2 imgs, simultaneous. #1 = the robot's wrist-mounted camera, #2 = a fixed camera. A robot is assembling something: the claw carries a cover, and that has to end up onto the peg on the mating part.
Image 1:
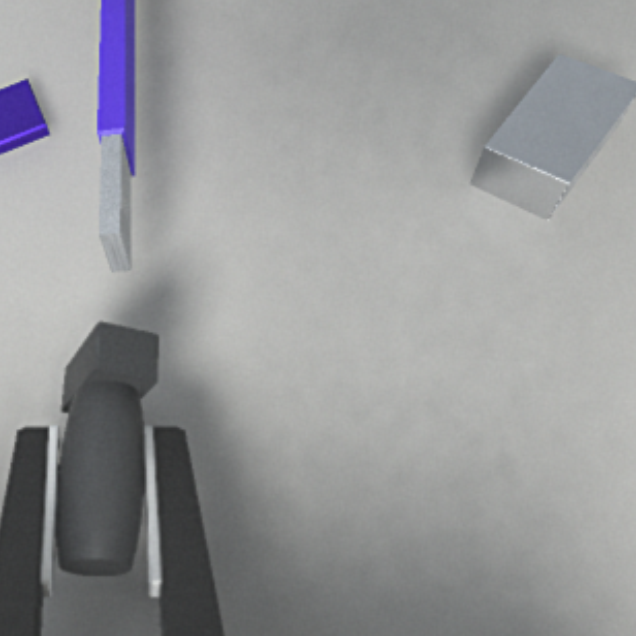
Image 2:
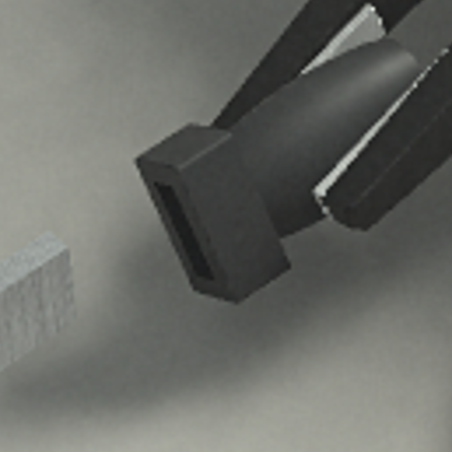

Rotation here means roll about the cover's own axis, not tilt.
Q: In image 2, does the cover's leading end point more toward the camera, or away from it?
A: Toward
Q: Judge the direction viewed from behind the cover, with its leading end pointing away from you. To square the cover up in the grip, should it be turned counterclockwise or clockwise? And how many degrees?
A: 19 deg counterclockwise
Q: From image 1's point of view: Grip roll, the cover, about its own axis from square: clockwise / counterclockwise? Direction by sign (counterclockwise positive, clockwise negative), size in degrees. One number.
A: -19
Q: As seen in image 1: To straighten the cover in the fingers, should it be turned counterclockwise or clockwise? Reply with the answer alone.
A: Counterclockwise
